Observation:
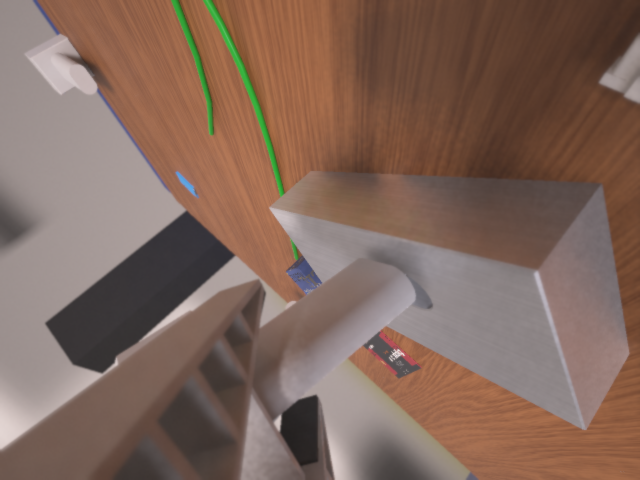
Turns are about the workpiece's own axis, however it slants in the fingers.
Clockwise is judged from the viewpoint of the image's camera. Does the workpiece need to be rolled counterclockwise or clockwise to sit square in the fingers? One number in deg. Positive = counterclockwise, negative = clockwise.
-4
